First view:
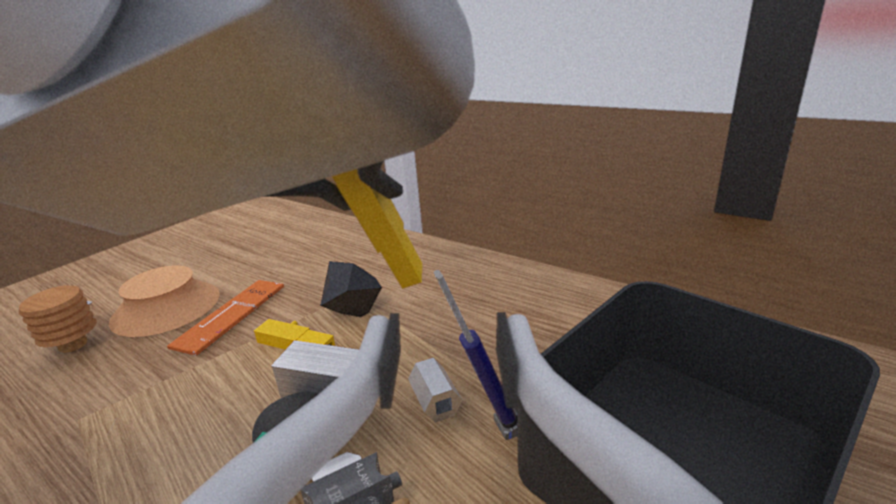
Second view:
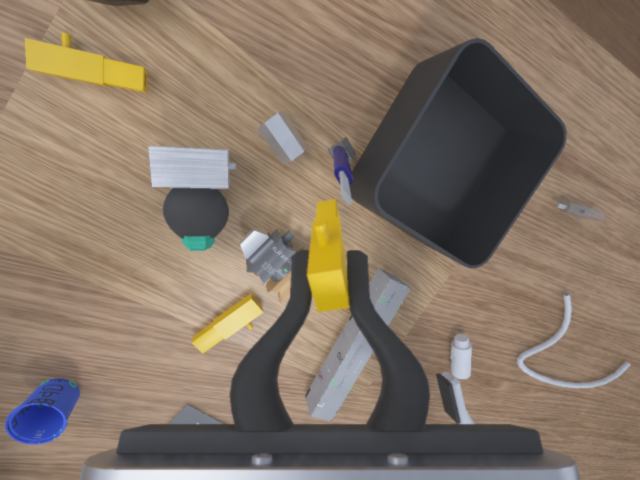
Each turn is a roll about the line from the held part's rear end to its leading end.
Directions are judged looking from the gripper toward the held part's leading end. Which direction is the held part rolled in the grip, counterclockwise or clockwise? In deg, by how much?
11 deg counterclockwise

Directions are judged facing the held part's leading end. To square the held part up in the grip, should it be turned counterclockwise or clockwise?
counterclockwise
